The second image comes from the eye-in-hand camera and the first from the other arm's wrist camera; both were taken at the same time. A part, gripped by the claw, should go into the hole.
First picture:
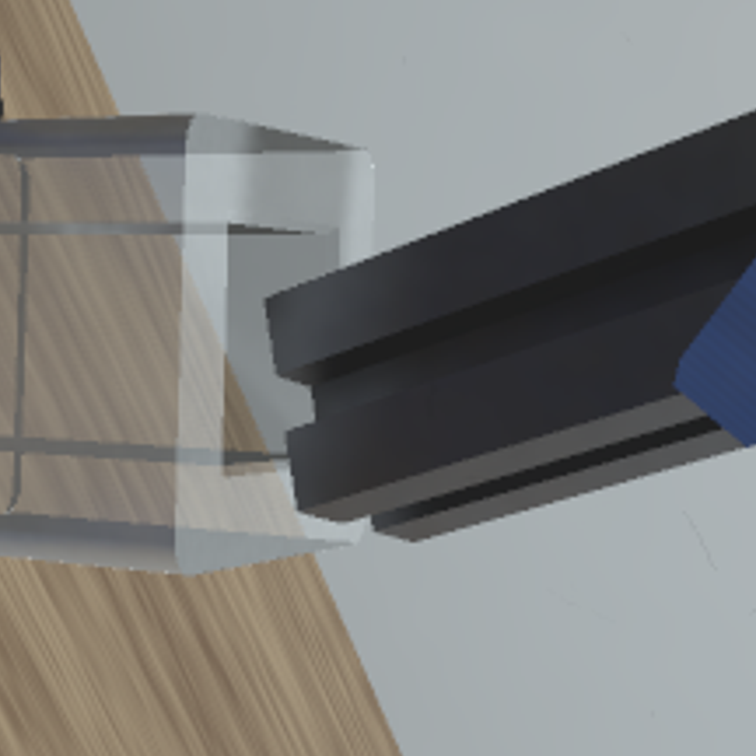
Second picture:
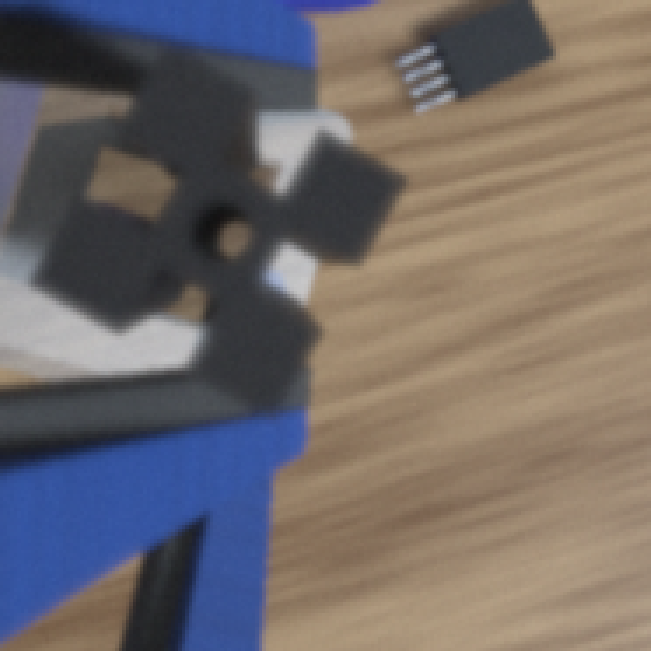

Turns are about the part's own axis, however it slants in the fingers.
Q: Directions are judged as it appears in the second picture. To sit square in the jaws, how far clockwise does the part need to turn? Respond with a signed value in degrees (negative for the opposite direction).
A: -28.1
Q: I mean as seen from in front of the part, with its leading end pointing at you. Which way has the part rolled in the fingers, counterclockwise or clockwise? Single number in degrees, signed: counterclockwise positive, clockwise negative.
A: 28.1
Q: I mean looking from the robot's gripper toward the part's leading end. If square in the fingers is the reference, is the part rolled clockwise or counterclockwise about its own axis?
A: clockwise
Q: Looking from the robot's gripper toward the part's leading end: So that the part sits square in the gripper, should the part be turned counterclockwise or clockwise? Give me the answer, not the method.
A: counterclockwise
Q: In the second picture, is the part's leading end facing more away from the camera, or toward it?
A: away
